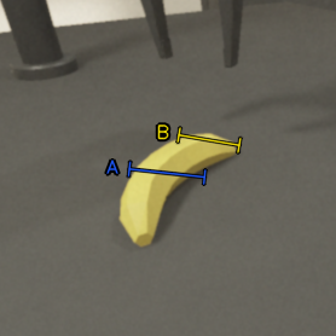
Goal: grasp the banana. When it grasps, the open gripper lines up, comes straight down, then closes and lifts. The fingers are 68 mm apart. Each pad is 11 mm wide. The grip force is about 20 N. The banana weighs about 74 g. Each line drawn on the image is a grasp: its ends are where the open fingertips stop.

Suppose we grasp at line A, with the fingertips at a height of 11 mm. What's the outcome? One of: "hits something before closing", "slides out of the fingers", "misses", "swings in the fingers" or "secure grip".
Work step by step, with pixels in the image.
Open fingertips: (129, 169) and (204, 177)
Way in: clear.
The fingers overlap it by 18 mm from their tips.
Width at the pads: 34 mm
Once gripped, the pads press on it about 5° from head-on.
Weight: about 74 g
Center of mass: (171, 172), 7 mm horizontally from the middle of where it's gripped
The pads can hold that.
Answer: secure grip
